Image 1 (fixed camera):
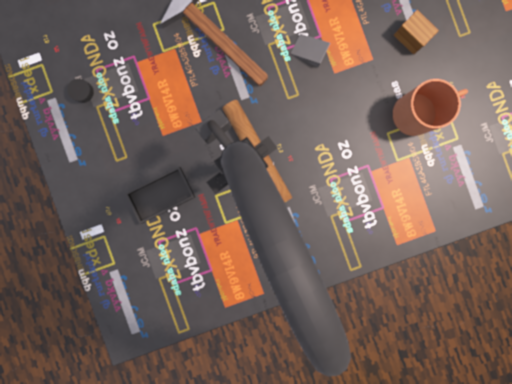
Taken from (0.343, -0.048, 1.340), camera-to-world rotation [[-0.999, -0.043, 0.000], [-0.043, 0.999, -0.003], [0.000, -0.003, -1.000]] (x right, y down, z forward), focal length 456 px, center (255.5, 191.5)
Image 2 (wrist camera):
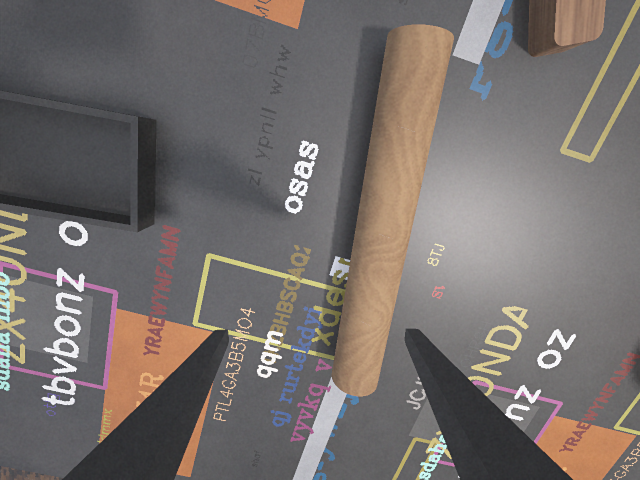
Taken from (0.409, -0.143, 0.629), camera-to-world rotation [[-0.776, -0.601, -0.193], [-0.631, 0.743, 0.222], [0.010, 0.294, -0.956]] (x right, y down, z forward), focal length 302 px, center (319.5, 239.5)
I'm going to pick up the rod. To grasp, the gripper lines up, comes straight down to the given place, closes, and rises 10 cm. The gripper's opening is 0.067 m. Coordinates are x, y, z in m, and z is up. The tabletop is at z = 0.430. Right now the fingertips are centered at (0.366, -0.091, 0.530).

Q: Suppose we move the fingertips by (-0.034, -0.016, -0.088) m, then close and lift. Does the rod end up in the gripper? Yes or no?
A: Yes

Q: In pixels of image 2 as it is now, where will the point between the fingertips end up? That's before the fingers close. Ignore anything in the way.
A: (372, 267)
